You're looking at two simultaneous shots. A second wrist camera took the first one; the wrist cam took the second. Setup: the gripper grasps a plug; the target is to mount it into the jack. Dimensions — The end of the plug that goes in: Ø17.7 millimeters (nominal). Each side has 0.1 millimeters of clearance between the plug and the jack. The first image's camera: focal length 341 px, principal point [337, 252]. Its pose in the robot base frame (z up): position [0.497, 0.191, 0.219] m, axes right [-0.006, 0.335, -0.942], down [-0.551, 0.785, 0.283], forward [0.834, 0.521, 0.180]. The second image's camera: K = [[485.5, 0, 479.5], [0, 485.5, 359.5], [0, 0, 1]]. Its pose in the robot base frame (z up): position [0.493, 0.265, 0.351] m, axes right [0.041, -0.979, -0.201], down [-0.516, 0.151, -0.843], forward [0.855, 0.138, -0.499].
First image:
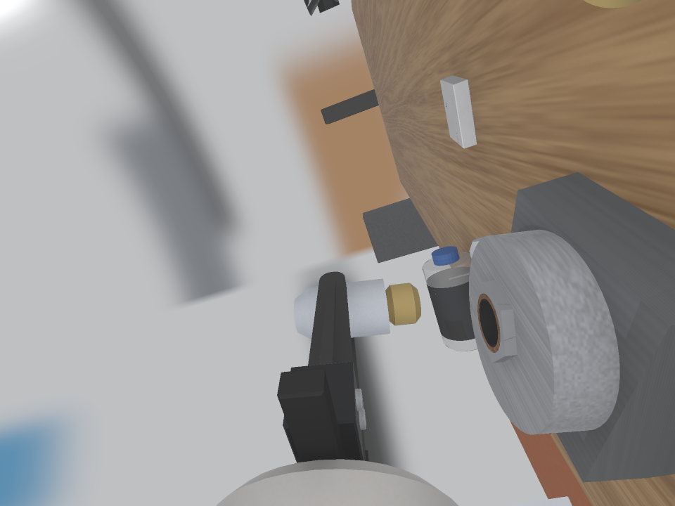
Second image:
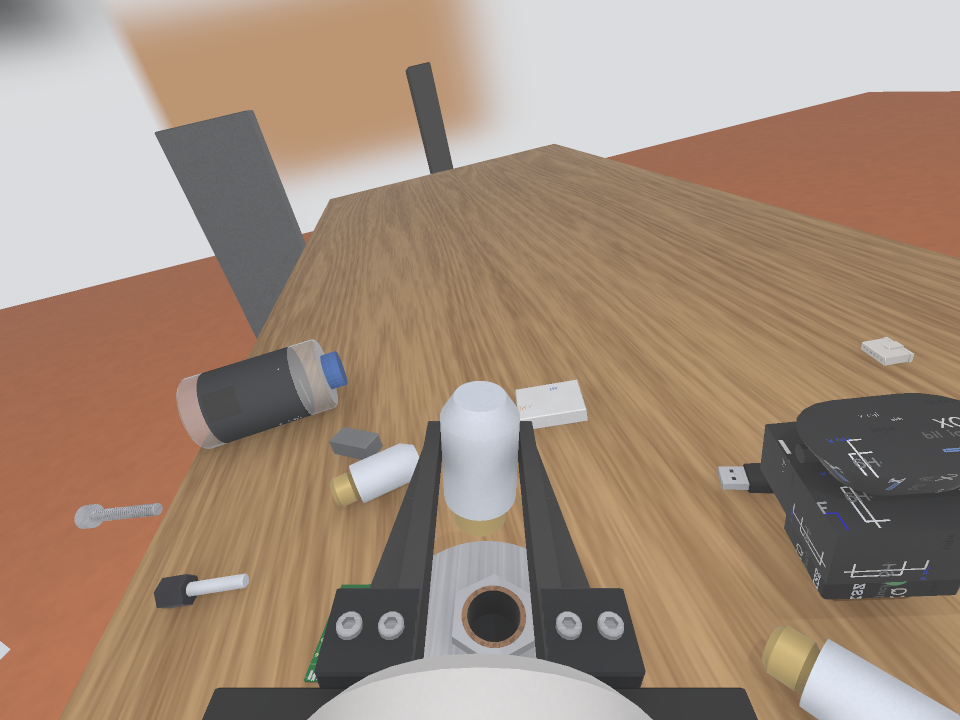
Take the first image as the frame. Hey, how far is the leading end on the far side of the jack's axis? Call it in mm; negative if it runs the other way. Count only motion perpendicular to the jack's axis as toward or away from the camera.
18.6
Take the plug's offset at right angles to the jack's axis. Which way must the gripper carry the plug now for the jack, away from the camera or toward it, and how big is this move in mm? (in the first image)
Toward the camera, 18.6 mm.
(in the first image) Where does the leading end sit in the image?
[418, 302]
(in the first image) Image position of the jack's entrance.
[488, 322]
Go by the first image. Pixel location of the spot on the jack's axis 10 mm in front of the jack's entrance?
[460, 325]
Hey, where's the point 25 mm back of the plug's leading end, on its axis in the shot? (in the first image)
[361, 308]
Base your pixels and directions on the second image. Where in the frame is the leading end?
[480, 520]
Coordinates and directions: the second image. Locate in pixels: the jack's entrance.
[493, 615]
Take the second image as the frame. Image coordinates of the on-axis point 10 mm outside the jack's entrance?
[494, 597]
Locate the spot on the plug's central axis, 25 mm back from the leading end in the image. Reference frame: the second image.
[480, 467]
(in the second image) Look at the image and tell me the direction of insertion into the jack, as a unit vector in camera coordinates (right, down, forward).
[0.00, 0.86, 0.52]
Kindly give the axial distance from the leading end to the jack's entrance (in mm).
21.6 mm
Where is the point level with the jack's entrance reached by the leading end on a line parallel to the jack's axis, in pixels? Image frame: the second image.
[480, 560]
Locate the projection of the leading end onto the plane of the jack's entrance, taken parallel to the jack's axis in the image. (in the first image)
[468, 296]
